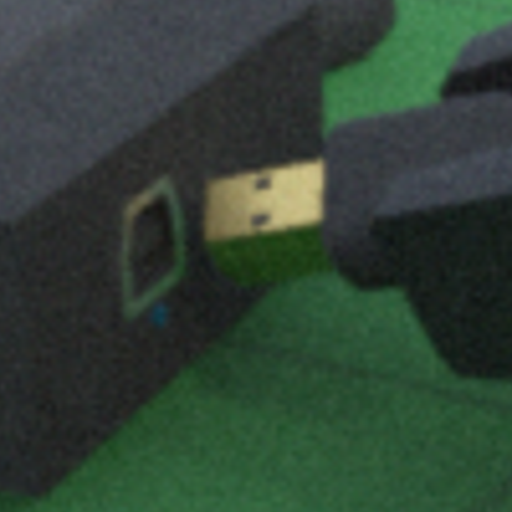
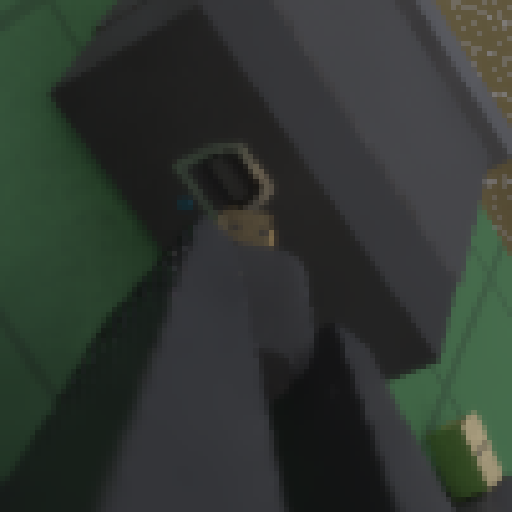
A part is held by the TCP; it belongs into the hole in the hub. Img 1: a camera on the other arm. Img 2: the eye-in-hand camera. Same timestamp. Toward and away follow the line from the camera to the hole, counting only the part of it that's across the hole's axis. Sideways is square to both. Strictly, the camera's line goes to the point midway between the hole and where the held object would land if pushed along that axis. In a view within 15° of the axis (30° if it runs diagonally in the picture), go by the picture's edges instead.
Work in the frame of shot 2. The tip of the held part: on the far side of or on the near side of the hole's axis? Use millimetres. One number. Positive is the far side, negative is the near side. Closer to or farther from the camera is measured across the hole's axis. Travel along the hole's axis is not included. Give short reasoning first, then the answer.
Shot 2: tip at (241, 234), hole at (226, 182)
Shot 1: tip at (223, 229), hole at (151, 244)
Let g be the gap along the axis, d the offset away from shot 2's camera, and s the offset to the right in shot 2
s ≈ 4.7 mm
In shot 2 it looks 5.0 mm out along the axis: 0.54 g + 0.84 d - 0.02 s = 5.0
In shot 1 it looks 6.0 mm out along the axis: 0.89 g + 0.39 d + 0.24 s = 6.0
Solving: g = 3.9 mm, d = 3.5 mm
=> +3.5
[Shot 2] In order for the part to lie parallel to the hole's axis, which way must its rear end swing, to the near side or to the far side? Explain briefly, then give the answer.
Tip at (241, 234)
10 mm back along its center line: (243, 272)
If it were straight, that would be at (222, 276)
The difference has a component of 11.4 px to the near side
At about 6.7 px/mm, that's 11.4 / 6.7 = 1.7 mm
Its rear end leans asin(1.7 / 10) = 10° that way, so its tip points to the far side
=> Far side
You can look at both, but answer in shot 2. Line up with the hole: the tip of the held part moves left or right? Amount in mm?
4.7 mm left
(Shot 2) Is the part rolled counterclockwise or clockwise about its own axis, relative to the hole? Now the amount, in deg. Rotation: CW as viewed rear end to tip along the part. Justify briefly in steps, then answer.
Across its tip, its midline runs from (211, 229) to (271, 240)
Matched to the hole, that would run from (223, 211) to (259, 257)
So it's rolled about 43° counterclockwise
=> 43 degrees counterclockwise
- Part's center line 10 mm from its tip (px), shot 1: (326, 211)
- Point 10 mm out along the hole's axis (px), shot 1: (255, 259)
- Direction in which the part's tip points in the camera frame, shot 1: [-0.85, 0.18, 0.49]
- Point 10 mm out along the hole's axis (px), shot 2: (206, 221)
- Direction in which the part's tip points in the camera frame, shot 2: [-0.03, -0.50, 0.86]
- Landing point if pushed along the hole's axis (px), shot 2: (248, 219)
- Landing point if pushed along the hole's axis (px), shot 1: (183, 224)
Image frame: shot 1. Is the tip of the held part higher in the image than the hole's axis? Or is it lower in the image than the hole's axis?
Higher
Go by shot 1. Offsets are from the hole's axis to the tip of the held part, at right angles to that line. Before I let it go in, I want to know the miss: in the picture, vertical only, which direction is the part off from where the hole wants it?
Up
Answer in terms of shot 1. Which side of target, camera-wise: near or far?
Far.
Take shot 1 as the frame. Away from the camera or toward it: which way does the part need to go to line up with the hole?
toward
